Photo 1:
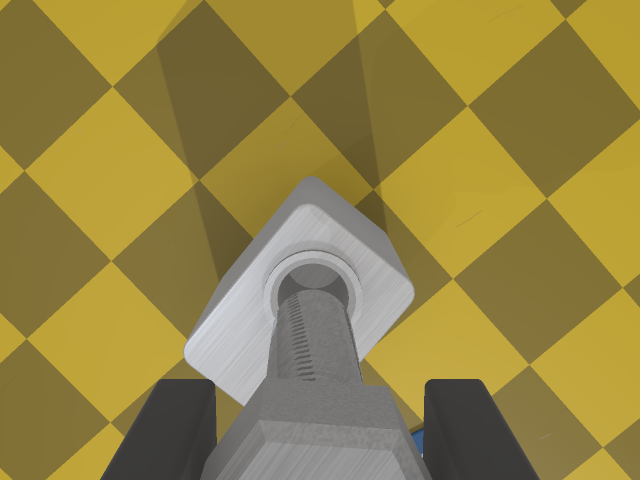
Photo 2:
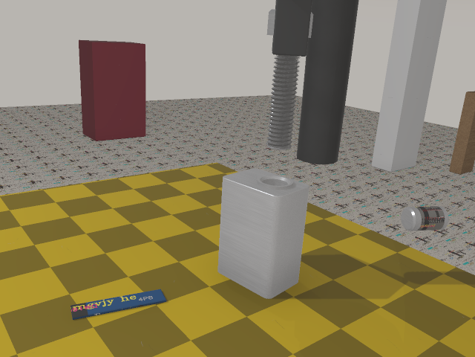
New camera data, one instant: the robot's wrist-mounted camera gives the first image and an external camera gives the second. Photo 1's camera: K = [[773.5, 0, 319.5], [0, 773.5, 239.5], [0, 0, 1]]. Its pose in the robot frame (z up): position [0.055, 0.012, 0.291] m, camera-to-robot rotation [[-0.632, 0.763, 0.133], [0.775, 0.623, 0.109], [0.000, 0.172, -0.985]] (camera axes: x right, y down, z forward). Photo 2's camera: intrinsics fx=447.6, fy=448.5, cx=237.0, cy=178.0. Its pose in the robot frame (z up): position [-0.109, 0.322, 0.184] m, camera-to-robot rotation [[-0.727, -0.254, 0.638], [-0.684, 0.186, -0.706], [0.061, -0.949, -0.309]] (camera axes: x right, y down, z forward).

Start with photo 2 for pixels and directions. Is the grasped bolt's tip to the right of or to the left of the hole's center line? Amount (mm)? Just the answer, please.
0 mm

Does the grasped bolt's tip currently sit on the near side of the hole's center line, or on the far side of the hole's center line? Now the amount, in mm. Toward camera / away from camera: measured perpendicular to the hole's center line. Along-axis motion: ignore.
0 mm

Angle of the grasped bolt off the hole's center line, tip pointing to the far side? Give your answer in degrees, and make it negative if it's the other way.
1

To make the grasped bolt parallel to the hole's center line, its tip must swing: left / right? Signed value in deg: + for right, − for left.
0
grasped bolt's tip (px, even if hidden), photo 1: (312, 325)
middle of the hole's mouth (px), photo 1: (313, 300)
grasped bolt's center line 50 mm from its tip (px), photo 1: (314, 398)
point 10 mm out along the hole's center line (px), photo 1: (312, 309)
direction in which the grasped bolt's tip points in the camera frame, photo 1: [-0.02, -0.17, 0.99]
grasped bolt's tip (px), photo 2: (278, 147)
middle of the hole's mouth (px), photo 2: (275, 180)
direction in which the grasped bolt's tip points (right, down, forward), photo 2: [-0.06, 0.94, 0.33]
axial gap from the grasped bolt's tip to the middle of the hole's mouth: 28 mm
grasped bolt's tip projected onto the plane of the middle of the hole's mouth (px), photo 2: (275, 180)
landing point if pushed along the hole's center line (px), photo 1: (313, 298)

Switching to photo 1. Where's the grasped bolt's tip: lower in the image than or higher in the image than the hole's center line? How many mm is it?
0 mm
